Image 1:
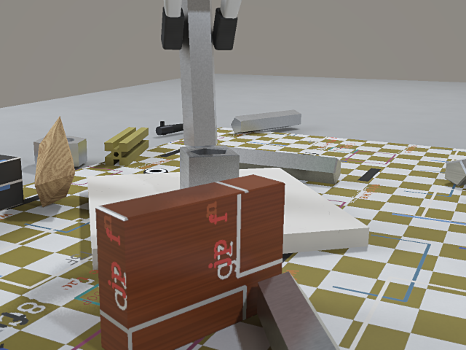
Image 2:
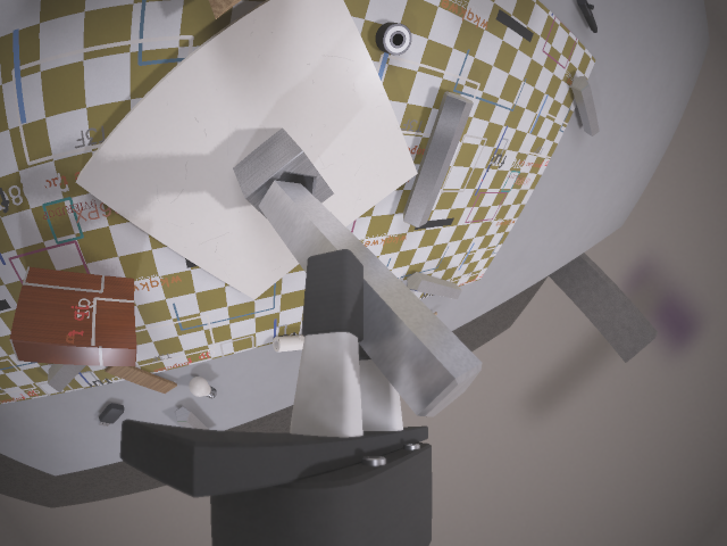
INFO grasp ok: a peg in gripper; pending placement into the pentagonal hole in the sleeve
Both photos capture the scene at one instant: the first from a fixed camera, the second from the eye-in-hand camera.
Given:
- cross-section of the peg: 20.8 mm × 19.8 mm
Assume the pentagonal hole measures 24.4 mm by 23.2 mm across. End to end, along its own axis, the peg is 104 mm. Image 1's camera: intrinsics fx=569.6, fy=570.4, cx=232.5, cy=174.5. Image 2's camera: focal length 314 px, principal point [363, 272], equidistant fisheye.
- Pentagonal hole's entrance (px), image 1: [208, 150]
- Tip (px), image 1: [202, 146]
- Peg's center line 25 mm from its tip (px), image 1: [200, 104]
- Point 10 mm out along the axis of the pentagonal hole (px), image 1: [208, 134]
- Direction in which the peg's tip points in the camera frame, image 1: [0.04, 0.99, 0.14]
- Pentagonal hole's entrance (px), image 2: [292, 195]
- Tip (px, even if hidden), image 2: [281, 199]
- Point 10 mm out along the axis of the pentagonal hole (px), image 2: [299, 207]
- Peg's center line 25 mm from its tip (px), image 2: [305, 227]
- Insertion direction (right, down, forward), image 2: [-0.48, -0.68, 0.55]
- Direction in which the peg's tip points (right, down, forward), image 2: [-0.55, -0.60, 0.58]
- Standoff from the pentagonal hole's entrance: 3.6 mm
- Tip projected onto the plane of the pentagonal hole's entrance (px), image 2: [278, 195]
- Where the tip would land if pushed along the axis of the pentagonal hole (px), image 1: [202, 152]

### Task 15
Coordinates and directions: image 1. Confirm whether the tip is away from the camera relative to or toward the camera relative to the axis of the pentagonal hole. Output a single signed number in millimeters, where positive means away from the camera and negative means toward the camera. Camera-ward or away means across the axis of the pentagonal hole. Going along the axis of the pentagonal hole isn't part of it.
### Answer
-5.3

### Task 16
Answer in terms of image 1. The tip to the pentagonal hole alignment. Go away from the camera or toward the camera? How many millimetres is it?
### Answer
5.3 mm away

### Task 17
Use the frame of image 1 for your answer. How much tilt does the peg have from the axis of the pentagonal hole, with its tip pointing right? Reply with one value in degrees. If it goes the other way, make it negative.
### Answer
3

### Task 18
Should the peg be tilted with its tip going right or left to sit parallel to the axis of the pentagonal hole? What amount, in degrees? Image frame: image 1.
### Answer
3° left

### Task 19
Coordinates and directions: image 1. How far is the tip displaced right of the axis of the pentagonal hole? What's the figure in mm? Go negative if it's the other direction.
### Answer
-3.9

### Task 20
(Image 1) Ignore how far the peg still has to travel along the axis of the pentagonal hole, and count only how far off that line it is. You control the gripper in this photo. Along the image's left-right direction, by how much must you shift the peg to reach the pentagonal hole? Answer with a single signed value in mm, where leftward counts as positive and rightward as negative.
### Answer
-3.9 mm

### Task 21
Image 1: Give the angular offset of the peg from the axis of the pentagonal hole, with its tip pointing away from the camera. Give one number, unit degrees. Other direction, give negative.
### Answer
-6

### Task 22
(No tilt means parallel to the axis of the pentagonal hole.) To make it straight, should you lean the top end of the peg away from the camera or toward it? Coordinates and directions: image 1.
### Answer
toward

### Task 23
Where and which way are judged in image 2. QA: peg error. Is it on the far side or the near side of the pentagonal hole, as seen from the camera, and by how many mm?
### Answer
Near side, 4.2 mm

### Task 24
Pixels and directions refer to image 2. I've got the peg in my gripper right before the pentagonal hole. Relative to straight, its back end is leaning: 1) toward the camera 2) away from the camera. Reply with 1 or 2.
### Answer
1

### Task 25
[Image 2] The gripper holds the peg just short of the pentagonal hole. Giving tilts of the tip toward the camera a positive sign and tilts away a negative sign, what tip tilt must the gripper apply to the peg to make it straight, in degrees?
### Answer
+2°
